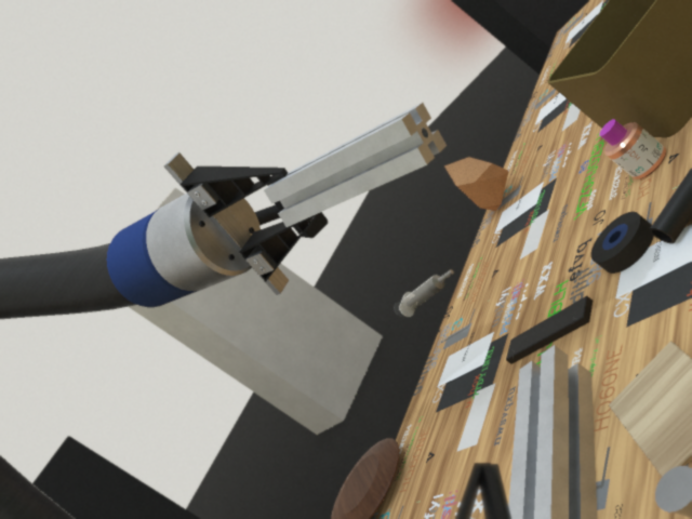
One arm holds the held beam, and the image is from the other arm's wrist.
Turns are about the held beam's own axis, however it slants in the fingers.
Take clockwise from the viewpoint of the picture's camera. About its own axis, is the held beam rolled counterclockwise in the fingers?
no
